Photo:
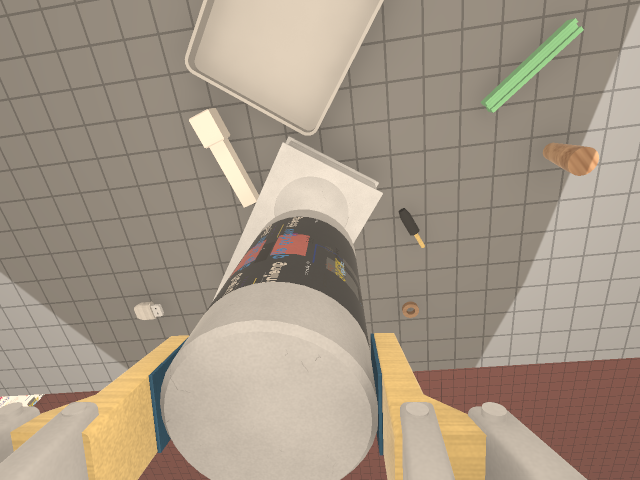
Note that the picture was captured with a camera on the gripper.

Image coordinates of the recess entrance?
(311, 213)
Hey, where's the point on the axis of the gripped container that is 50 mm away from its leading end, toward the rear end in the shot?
(295, 296)
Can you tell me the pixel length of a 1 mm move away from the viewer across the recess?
1.1
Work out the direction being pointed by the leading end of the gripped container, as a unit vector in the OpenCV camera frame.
[0.04, -0.31, 0.95]
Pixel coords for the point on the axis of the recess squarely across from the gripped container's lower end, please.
(300, 263)
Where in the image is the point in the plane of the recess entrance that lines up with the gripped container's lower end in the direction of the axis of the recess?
(314, 209)
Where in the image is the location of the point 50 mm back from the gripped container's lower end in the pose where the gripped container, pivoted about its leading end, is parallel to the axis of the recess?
(294, 305)
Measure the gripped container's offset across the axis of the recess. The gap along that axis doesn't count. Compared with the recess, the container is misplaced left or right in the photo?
Right
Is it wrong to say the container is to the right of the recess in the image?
No
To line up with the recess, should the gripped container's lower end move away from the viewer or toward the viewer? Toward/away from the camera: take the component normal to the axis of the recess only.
away
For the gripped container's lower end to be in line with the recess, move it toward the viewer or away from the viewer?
away
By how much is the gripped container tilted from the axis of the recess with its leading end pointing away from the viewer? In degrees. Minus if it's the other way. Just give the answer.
5.6
